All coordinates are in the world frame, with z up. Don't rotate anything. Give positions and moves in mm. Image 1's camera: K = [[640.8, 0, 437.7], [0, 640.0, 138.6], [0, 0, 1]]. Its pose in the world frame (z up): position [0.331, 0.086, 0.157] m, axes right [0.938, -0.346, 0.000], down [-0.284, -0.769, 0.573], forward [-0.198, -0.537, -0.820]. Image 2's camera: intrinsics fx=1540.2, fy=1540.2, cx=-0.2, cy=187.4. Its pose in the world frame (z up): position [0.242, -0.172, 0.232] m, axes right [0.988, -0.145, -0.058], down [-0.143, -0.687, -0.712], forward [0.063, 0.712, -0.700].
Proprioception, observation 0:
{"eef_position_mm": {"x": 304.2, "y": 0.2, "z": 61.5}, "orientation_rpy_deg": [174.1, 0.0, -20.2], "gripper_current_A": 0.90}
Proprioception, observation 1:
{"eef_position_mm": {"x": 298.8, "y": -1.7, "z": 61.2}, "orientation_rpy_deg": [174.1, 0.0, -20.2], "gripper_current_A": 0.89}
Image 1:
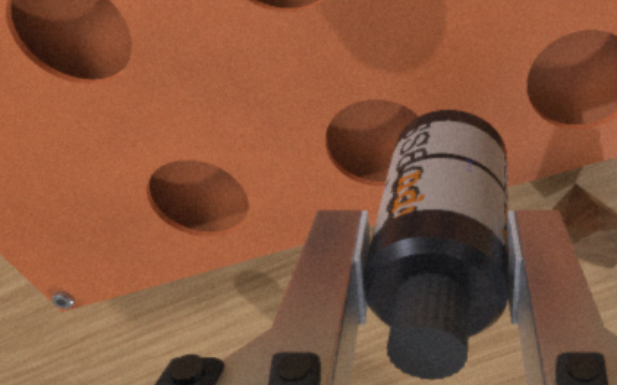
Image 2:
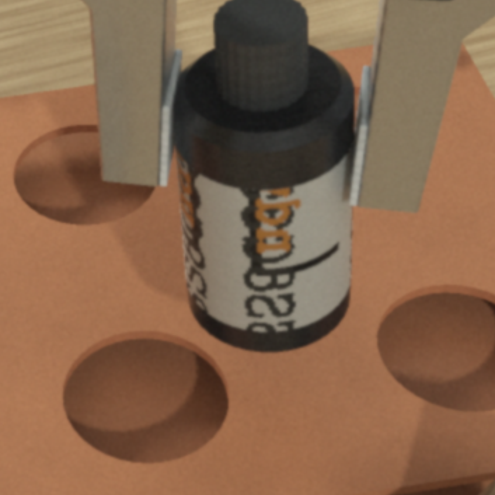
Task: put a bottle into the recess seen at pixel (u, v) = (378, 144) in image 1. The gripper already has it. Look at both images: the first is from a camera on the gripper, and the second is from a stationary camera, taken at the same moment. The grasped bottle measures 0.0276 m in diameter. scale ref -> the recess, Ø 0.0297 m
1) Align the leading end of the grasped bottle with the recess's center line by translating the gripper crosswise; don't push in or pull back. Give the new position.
{"x": 276.8, "y": -4.2, "z": 61.2}
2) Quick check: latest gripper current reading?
0.89 A
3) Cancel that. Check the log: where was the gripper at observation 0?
{"x": 304.2, "y": 0.2, "z": 61.5}
